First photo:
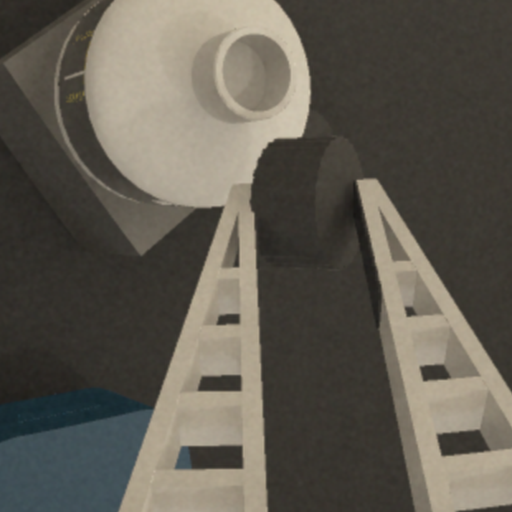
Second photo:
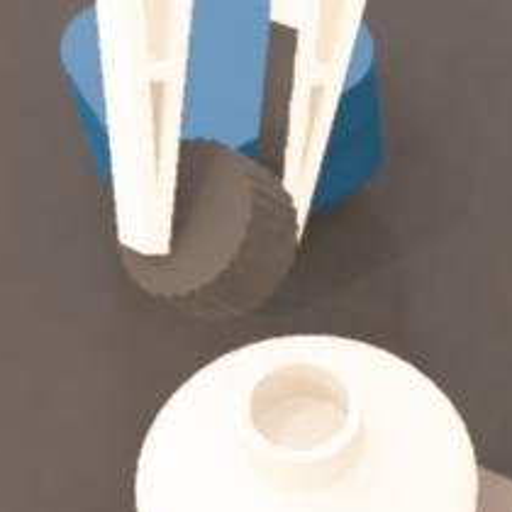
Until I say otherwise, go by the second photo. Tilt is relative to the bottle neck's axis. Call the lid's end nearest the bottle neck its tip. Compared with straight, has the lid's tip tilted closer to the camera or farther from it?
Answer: Farther from the camera.

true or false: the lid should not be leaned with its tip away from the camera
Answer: true

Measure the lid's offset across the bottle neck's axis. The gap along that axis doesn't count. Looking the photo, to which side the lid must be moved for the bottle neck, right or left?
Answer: Right

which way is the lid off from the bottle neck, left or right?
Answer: left

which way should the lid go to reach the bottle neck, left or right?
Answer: right

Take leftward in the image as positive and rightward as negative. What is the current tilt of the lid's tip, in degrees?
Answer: -31°

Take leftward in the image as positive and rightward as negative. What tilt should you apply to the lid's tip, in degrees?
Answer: 31°

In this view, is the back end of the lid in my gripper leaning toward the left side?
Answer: Yes

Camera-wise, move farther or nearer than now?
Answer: Nearer
